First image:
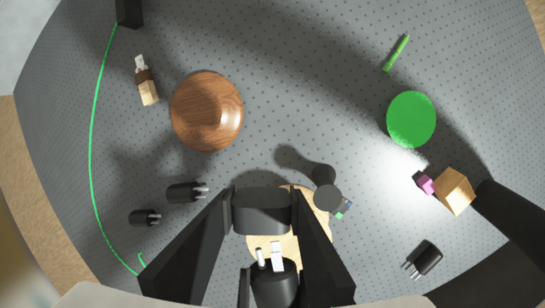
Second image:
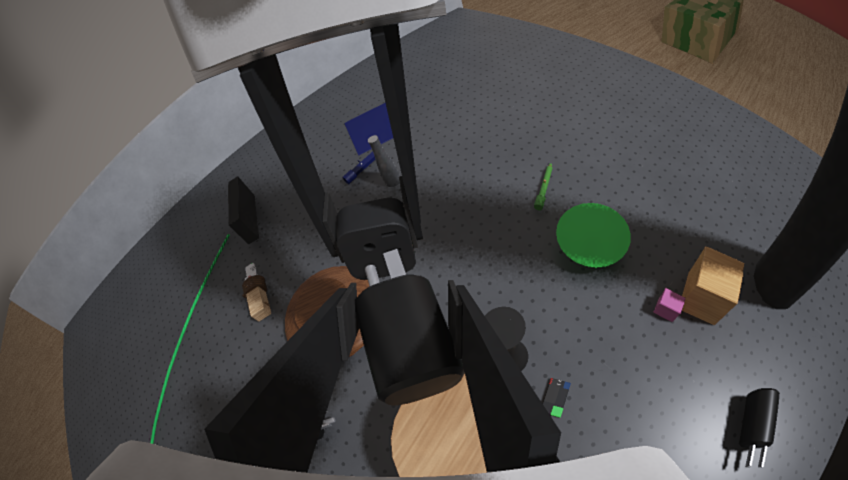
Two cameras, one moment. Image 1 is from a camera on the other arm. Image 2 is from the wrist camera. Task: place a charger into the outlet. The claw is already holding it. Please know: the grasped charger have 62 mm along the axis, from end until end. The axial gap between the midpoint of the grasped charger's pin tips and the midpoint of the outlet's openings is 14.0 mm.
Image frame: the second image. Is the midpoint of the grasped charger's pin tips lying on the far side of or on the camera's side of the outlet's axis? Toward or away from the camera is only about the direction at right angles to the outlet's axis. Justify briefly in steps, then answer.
The second image: tip at [382, 263], outlet at [381, 244]
The first image: tip at [267, 247], outlet at [266, 226]
Let g be the gap along the axis, d the offset away from the second image's camera, and s the offset to the right in the second image
s ≈ -0.4 mm
In the second image it looks 8.4 mm out along the axis: 0.75 g + 0.66 d = 8.4
In the first image it looks 14.0 mm out along the axis: 0.89 g - 0.45 d - 0.06 s = 14.0
Solving: g = 14.1 mm, d = -3.3 mm
=> Camera's side
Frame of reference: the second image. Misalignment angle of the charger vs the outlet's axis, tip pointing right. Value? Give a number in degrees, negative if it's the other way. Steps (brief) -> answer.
Tip at [382, 263]
50 mm back along its center line: [414, 363]
If it were straight, that would be at [393, 366]
The difference has a component of 21.1 px right
At about 2.65 px/mm, that's 21.1 / 2.65 = 8.0 mm
Its rear end leans asin(8.0 / 50) = 9° that way, so its tip points left
=> -9
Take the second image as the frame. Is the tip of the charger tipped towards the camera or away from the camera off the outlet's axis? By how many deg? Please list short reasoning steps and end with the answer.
If it were straight, the charger would be seen about 52° from end-on
It's seen about 53° from end-on
Its rear end leans 53 - 52 = 1° away from the camera, so its tip points towards the camera
=> Towards, 1°
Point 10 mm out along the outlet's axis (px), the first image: [267, 239]
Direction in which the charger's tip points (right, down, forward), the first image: [-0.15, -0.97, -0.20]
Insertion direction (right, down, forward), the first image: [0.00, -0.99, -0.16]
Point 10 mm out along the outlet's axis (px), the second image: [382, 260]
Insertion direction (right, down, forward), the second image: [-0.15, -0.74, 0.65]
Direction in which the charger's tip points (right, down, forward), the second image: [-0.31, -0.73, 0.62]
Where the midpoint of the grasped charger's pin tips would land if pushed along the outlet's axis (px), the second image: [379, 240]
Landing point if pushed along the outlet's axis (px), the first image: [267, 228]
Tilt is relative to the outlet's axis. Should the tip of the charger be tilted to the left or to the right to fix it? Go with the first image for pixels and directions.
The tip should be tilted to the right.
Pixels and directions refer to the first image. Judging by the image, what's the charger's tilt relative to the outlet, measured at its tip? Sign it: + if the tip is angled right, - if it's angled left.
-9°
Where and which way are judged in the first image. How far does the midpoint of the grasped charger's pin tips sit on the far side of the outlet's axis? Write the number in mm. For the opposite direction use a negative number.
-3.3
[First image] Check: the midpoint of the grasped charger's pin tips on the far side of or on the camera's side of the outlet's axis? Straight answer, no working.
Camera's side
